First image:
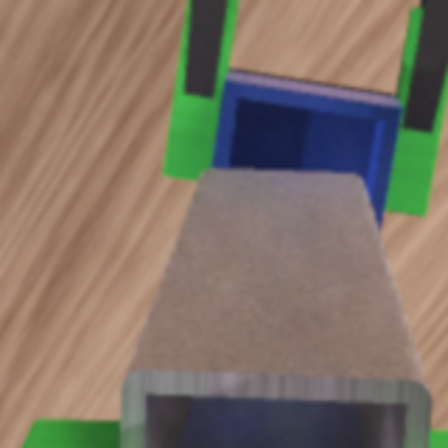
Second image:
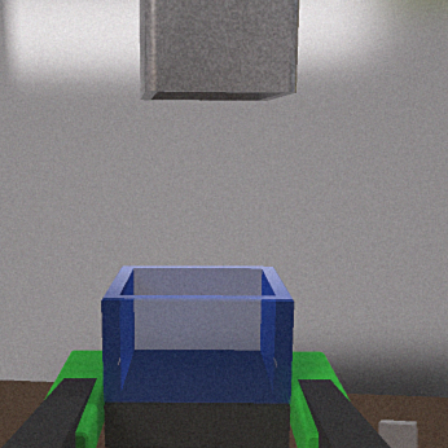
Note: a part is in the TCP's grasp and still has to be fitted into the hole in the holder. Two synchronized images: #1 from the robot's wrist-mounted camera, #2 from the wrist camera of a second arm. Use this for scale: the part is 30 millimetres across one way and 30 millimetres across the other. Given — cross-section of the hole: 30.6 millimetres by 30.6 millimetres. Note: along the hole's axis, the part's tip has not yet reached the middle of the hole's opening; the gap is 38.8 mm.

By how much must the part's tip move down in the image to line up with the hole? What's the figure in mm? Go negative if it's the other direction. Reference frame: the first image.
-7

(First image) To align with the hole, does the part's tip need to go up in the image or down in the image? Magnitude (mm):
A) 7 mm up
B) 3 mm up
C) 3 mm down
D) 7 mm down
A

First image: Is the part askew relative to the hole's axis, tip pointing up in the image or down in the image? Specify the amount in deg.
0.0°

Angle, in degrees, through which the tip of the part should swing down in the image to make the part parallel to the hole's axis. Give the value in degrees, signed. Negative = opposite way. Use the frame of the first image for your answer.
0.0

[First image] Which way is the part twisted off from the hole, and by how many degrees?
Counterclockwise, 6.9°
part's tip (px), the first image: [278, 252]
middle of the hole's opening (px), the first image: [299, 182]
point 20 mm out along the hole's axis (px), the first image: [300, 198]
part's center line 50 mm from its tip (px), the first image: [276, 319]
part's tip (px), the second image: [212, 96]
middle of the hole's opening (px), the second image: [197, 280]
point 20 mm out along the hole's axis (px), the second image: [198, 187]
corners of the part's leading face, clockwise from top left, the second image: [145, 90], [299, 92], [266, 101], [139, 100]
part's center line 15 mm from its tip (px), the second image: [213, 22]
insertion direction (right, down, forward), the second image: [0.00, 0.97, 0.22]
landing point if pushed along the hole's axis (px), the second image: [210, 274]
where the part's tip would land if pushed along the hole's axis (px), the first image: [279, 214]
